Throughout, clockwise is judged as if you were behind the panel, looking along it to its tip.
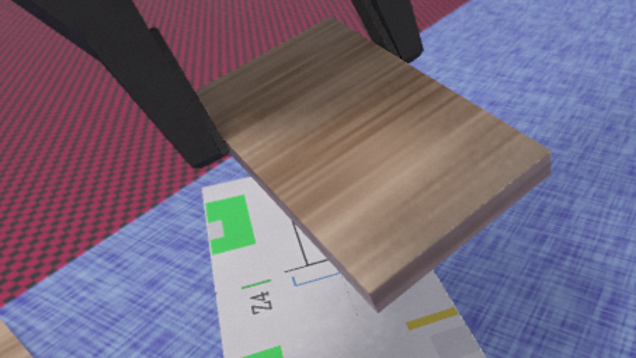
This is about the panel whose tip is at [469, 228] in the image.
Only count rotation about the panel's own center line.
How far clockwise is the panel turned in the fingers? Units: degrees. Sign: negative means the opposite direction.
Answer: 3
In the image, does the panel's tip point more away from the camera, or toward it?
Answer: toward
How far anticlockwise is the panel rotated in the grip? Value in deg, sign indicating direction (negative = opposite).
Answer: -3
